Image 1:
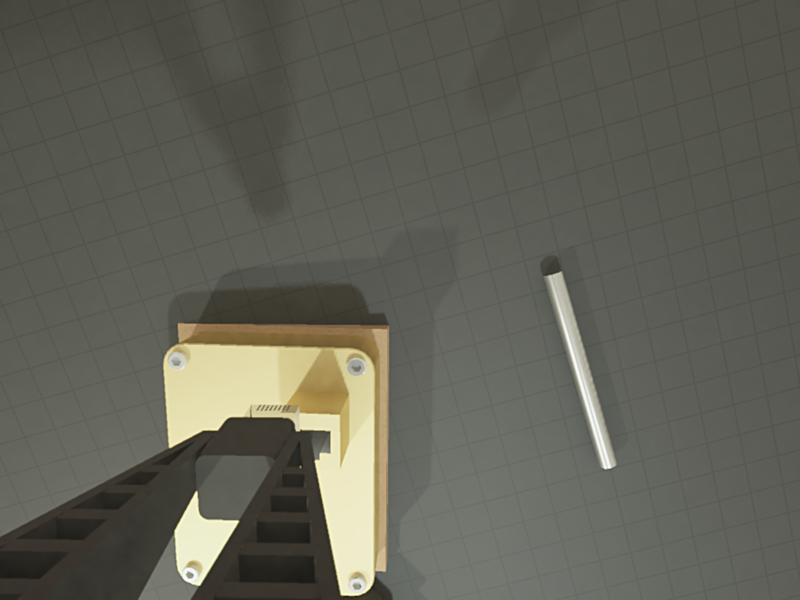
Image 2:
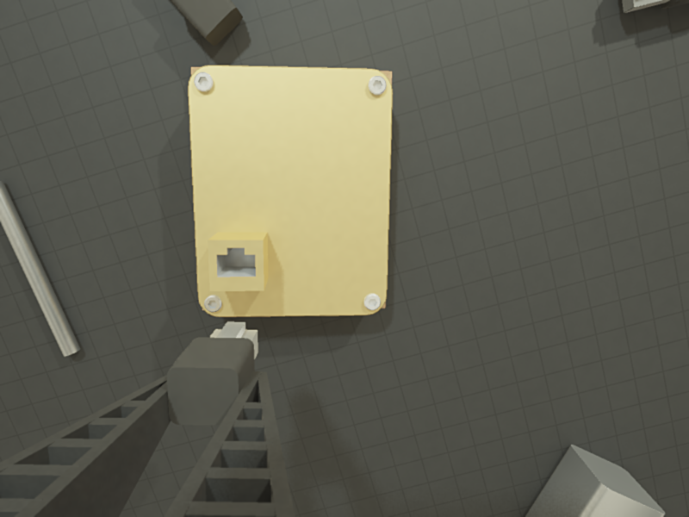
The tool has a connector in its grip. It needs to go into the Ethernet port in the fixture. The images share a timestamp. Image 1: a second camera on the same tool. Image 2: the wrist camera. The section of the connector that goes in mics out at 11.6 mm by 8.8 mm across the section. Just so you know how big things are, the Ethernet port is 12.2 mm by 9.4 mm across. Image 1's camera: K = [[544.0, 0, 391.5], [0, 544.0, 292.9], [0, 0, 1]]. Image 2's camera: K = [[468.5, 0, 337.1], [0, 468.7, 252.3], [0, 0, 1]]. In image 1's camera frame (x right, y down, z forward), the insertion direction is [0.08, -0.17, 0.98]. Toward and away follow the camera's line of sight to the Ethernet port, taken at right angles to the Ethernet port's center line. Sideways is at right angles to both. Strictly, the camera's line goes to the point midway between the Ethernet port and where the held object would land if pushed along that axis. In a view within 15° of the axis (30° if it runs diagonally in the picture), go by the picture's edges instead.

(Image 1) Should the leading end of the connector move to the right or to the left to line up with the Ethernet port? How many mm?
Right, 11.0 mm

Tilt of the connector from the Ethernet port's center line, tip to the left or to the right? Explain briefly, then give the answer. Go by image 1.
Tip at [275, 417]
30 mm back along its center line: [241, 481]
If it were straight, that would be at [229, 480]
The difference has a component of 10.4 px to the right
At about 5.31 px/mm, that's 10.4 / 5.31 = 2.0 mm
Its back end leans asin(2.0 / 30) = 4° that way, so its tip points to the left
Final answer: Left

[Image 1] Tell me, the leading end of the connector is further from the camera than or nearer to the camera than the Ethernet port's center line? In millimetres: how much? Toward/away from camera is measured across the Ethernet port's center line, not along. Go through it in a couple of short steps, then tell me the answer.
Image 1: tip at [275, 417], Ethernet port at [310, 441]
Image 2: tip at [237, 340], Ethernet port at [236, 265]
Let g be the gap along the axis, d the offset away from image 1's camera, and s the offset to the right in image 1
s ≈ -11.0 mm
In image 1 it looks -1.4 mm out along the axis: 0.48 g + 0.88 d + 0.06 s = -1.4
In image 2 it looks 17.1 mm out along the axis: 0.26 g - 0.96 d + 0.08 s = 17.1
Solving: g = 21.9 mm, d = -12.8 mm
Final answer: Nearer, 12.8 mm

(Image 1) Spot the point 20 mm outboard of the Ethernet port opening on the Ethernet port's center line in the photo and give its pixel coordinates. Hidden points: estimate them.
[291, 476]

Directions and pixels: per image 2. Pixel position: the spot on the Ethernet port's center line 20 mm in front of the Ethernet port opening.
[225, 281]

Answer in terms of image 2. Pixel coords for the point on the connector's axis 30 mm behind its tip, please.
[206, 391]

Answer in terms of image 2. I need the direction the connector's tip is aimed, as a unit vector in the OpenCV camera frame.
[0.01, -0.18, 0.98]

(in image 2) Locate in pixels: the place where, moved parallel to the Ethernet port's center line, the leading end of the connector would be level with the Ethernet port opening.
[247, 315]

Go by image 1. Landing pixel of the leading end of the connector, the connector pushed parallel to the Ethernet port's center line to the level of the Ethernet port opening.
[298, 385]
